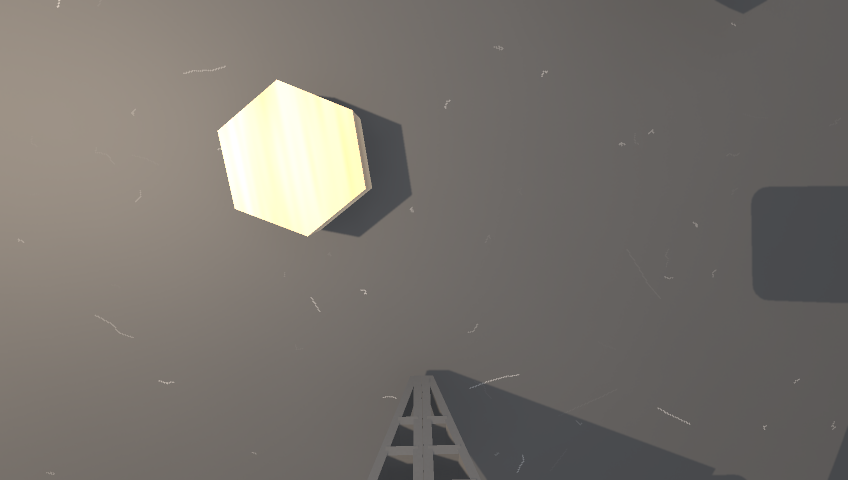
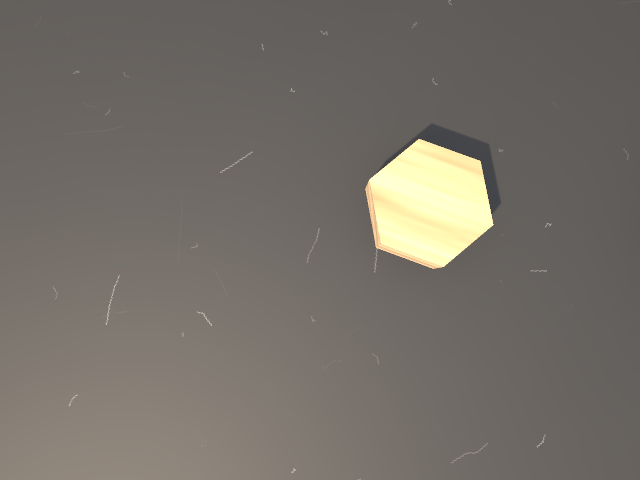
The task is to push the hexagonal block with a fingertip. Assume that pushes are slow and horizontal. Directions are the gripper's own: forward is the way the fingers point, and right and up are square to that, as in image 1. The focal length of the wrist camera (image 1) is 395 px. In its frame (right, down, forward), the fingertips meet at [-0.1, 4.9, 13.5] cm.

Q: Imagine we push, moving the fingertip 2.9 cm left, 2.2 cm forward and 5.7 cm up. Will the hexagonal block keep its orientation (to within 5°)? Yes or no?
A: Yes
